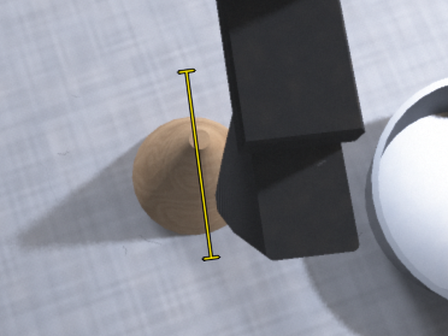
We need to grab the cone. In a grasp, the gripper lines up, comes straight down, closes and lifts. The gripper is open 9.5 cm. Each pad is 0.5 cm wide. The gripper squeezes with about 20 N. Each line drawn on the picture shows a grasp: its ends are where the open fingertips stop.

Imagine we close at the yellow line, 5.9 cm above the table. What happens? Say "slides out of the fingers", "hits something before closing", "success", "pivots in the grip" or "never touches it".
success
